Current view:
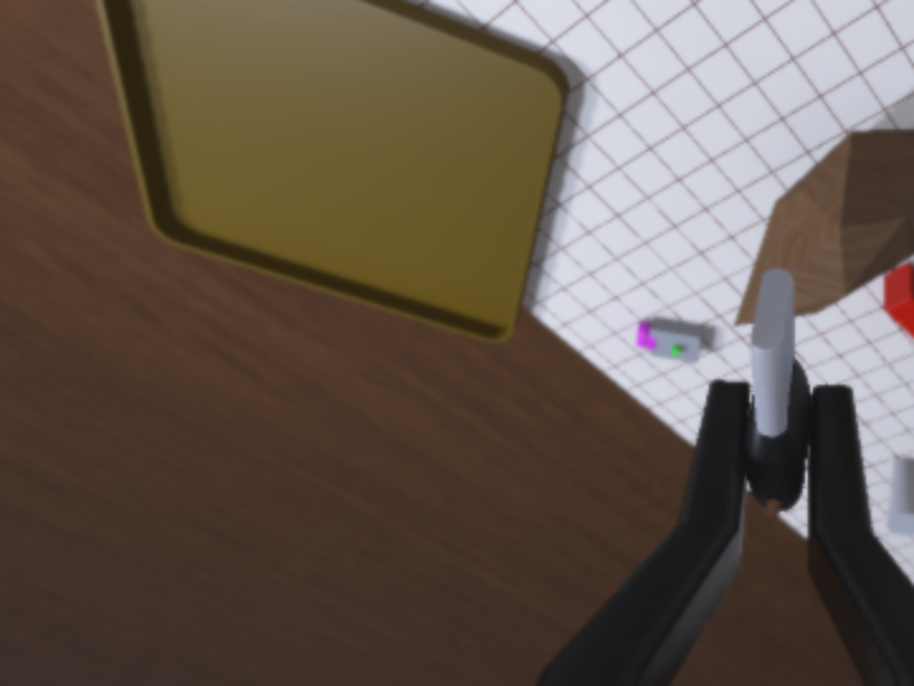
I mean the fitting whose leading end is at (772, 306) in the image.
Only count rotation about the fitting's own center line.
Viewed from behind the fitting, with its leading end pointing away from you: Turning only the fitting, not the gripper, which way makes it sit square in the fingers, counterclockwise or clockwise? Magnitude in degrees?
clockwise, 4 deg
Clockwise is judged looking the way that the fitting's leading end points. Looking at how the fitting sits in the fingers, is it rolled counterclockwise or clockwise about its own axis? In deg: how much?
counterclockwise, 4 deg
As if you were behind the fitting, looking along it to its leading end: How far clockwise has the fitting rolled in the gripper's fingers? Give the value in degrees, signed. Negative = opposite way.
-4
